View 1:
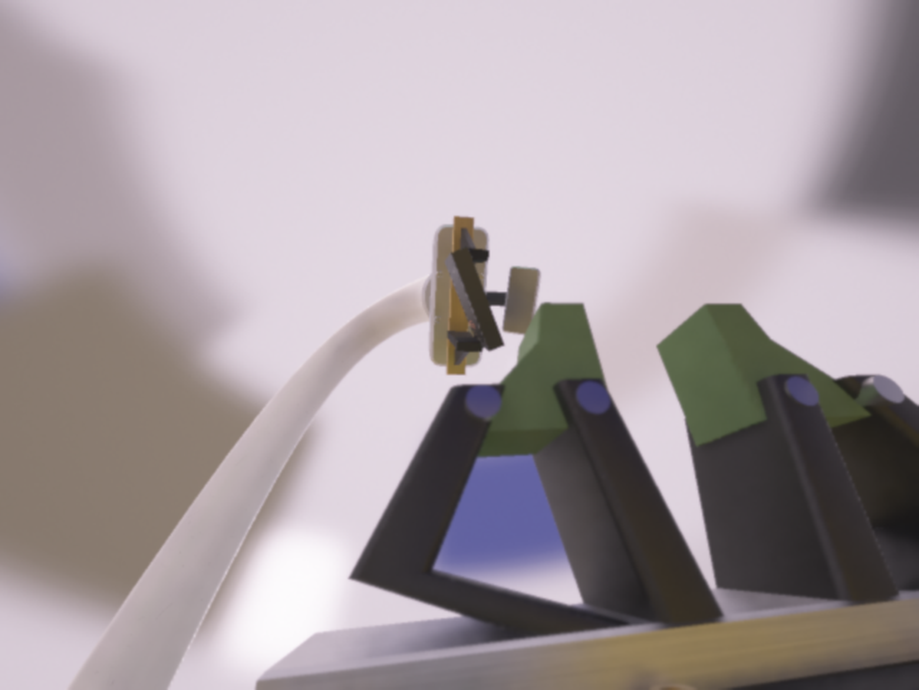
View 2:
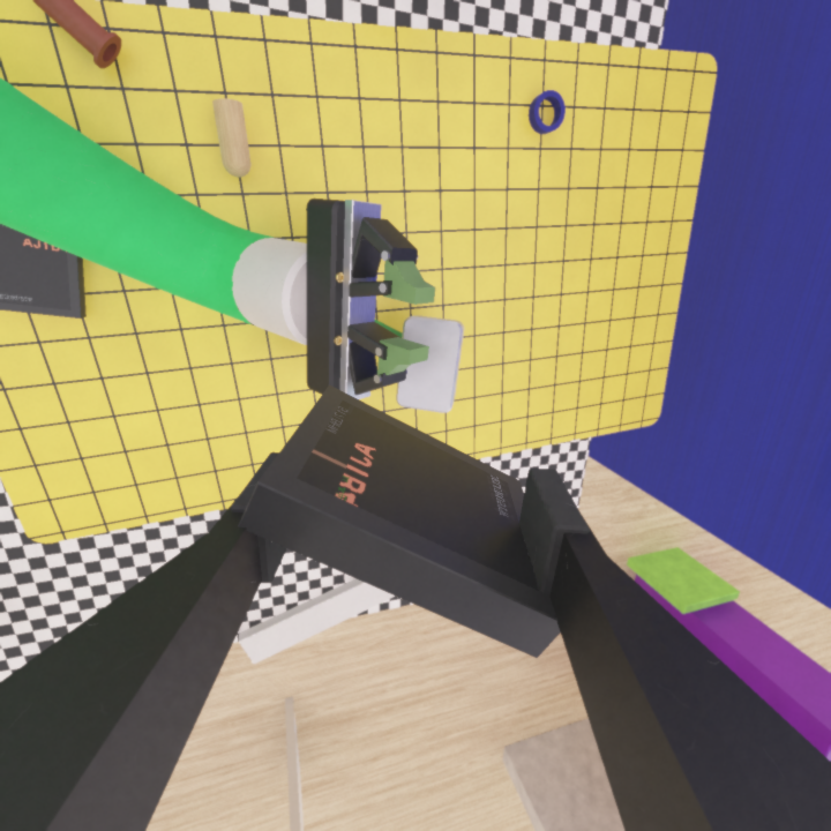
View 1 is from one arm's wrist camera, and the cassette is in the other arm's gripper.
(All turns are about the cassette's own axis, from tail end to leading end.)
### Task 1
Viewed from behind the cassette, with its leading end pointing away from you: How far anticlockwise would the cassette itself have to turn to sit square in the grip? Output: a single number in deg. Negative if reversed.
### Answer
+25

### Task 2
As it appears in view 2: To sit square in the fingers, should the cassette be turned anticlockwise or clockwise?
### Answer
Anticlockwise

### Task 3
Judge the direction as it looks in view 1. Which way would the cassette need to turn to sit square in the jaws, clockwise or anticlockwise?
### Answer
Clockwise

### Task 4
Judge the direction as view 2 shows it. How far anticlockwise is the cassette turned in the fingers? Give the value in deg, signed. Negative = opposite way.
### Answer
-25
